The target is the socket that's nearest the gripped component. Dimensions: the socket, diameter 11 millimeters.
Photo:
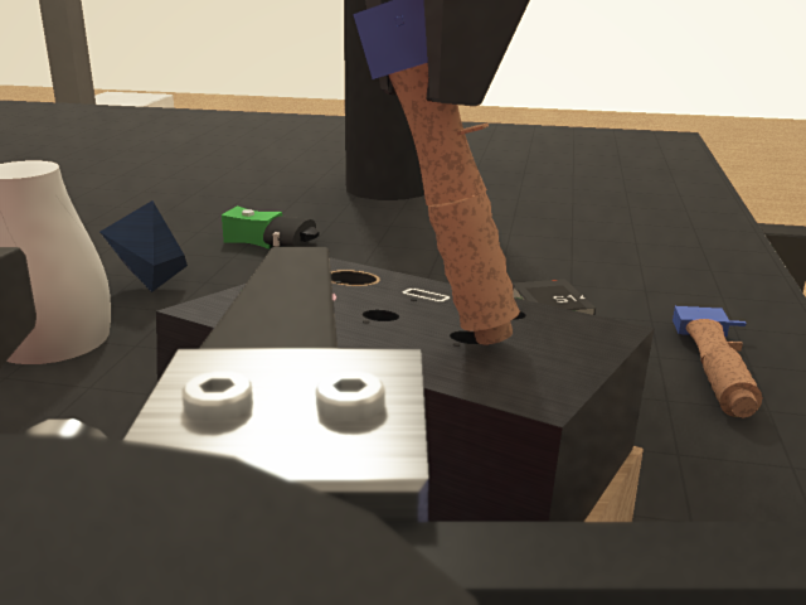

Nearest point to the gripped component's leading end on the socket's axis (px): (470, 331)
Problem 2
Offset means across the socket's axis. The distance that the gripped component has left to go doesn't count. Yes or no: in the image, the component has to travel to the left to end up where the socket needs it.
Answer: Yes
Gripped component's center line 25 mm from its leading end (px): (470, 250)
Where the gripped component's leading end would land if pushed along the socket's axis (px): (494, 343)
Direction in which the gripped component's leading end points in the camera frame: [0.29, 0.92, 0.28]
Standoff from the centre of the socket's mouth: 1.9 mm
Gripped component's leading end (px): (494, 336)
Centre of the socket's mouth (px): (469, 337)
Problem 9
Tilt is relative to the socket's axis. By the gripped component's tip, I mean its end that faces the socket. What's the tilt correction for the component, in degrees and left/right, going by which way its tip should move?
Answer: 21° left
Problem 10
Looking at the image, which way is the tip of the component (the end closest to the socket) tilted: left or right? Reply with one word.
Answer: right
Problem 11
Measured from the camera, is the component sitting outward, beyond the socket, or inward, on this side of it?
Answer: Inward
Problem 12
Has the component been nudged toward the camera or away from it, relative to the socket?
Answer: Toward it
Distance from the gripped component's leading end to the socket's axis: 7.4 mm
